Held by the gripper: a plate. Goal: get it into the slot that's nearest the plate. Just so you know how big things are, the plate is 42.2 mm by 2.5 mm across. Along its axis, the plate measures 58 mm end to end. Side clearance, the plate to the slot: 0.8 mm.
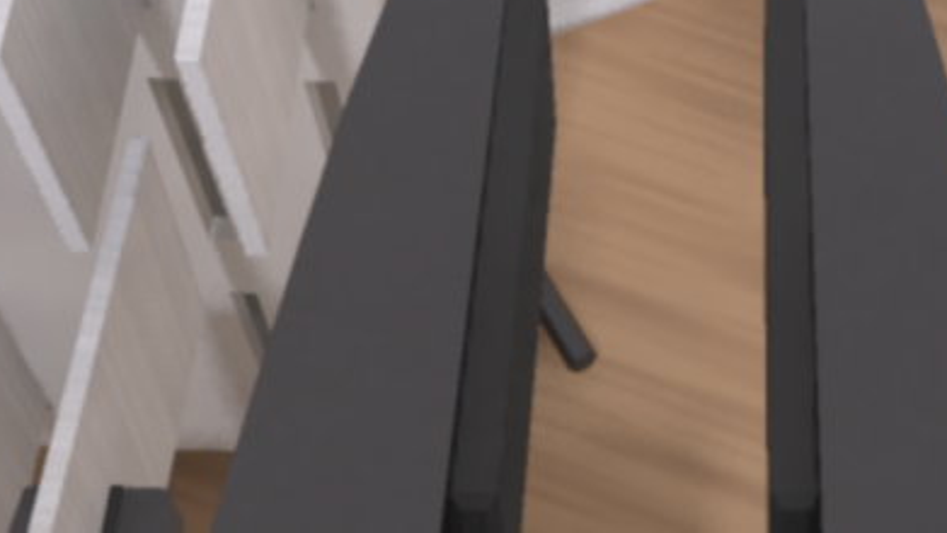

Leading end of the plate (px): x=169, y=225
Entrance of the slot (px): x=194, y=163
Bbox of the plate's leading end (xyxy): [129, 136, 206, 307]
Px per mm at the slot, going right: 7.4
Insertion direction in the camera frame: [0.03, -0.80, 0.60]
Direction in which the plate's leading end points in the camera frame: [0.05, -0.76, 0.65]
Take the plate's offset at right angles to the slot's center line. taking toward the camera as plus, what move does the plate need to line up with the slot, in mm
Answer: -2 mm
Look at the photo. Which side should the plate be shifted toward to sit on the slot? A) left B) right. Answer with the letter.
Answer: B
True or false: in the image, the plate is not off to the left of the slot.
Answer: False
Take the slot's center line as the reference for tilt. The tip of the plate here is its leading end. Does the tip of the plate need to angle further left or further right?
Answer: Further left
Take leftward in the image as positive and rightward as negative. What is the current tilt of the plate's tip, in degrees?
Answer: -2°
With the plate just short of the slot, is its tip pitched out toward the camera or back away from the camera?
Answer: Back away from the camera
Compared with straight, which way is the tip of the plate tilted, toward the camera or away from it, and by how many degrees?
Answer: Away from the camera, 3°
